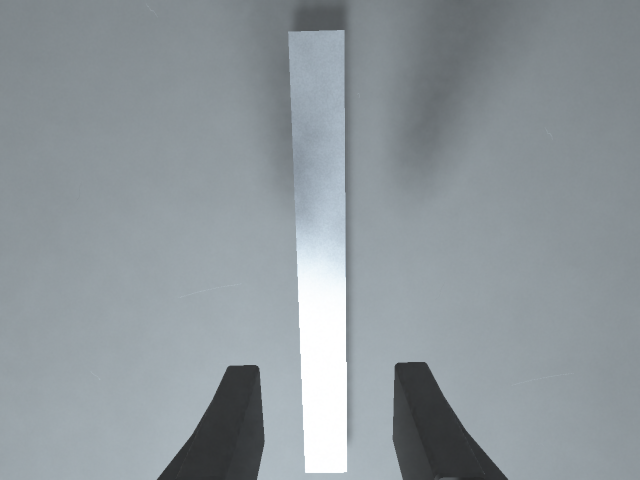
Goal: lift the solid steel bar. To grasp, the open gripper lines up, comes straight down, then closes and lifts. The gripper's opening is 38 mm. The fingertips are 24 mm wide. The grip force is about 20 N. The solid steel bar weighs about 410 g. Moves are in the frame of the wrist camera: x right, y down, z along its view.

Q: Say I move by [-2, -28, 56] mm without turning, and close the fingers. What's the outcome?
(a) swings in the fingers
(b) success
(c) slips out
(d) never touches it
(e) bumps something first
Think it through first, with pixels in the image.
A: Open fingertips: [280, 284] and [363, 282]
Their height above the table: 8 mm
Way in: clear.
The fingers overlap it by 4 mm from their tips.
Width at the pads: 20 mm
Once gripped, the pads press on it head-on.
Weight: about 410 g
Center of mass: [321, 280], 1 mm horizontally from the middle of where it's gripped
The pads can hold that.
Answer: b
